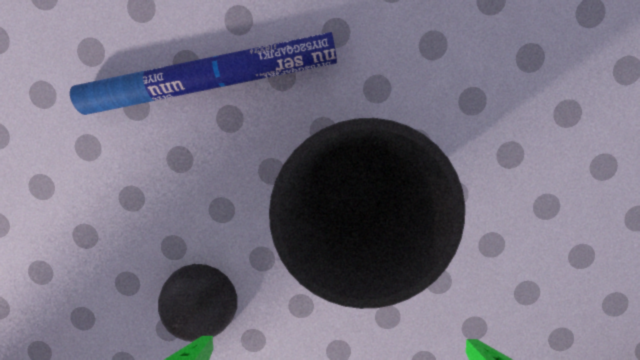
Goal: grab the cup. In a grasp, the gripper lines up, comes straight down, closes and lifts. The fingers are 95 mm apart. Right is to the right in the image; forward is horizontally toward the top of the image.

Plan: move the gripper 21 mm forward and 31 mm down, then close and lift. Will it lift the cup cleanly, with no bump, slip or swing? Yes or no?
No

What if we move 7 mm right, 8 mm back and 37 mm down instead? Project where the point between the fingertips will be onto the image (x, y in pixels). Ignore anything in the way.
(350, 314)
